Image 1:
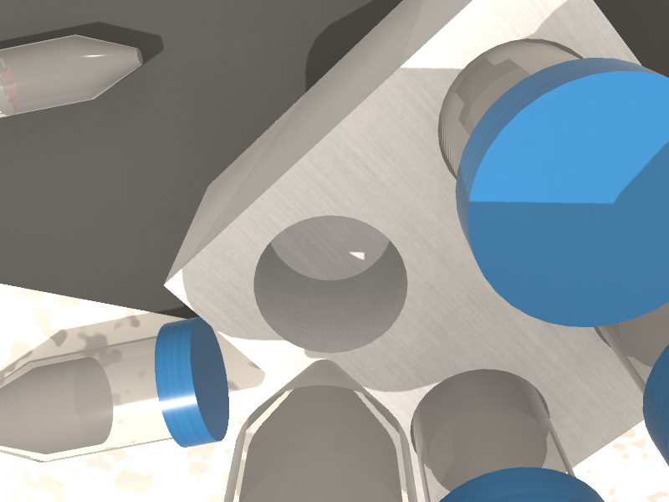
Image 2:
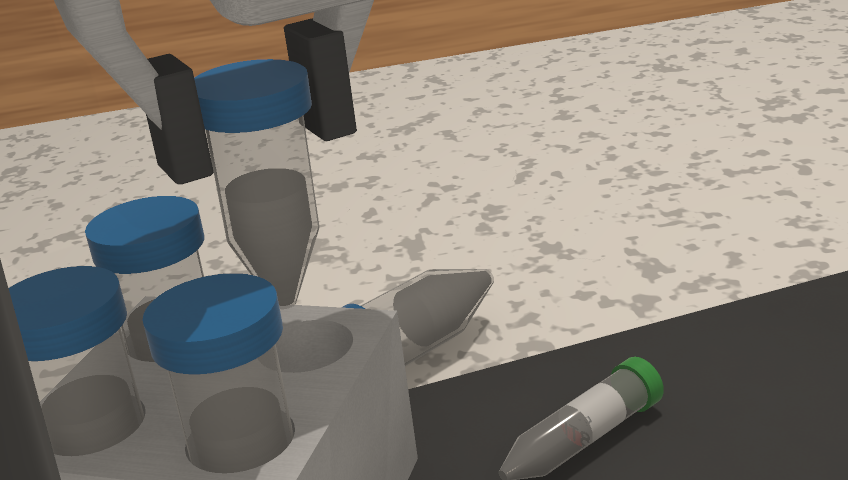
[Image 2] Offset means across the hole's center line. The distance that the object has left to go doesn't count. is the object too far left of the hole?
yes
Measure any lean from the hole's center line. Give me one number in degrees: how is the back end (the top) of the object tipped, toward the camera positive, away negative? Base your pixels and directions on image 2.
+2°
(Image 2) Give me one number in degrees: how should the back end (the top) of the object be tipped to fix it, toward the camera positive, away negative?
-2°
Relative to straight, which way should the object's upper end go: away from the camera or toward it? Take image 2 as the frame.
Its upper end should go away from the camera.
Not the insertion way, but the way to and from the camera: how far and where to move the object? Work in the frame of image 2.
14 mm closer to the camera
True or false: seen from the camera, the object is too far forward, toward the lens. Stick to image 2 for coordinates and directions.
False
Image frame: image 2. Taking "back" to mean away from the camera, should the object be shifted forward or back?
forward
